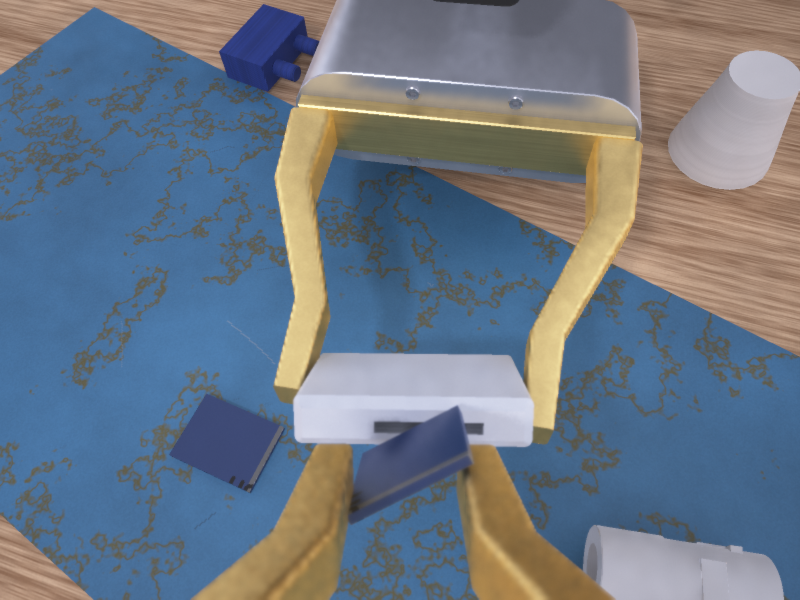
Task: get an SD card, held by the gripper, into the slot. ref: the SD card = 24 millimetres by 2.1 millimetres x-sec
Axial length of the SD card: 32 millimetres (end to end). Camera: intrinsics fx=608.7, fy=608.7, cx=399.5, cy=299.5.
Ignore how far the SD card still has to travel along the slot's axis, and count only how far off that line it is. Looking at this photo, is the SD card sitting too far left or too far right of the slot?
It's sitting too far left.
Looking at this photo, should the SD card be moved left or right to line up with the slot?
It should be moved right.
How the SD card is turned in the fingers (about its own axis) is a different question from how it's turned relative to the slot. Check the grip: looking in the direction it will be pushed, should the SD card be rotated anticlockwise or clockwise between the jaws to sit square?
It should be rotated clockwise between the jaws.
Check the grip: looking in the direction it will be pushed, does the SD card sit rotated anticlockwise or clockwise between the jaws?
It sits rotated anticlockwise between the jaws.
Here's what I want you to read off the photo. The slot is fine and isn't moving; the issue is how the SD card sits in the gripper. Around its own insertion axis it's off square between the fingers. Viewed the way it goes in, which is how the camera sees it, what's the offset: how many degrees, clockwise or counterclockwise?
27.9 degrees counterclockwise
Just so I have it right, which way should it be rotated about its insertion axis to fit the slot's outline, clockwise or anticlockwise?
Clockwise
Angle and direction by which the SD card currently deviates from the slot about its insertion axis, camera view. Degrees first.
28.1° counterclockwise
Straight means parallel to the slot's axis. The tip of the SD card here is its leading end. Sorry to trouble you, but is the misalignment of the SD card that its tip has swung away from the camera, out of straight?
Yes
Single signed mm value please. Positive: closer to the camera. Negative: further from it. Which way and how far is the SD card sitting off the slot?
-0.7
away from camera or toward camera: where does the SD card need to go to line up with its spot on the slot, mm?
toward camera, 0.7 mm
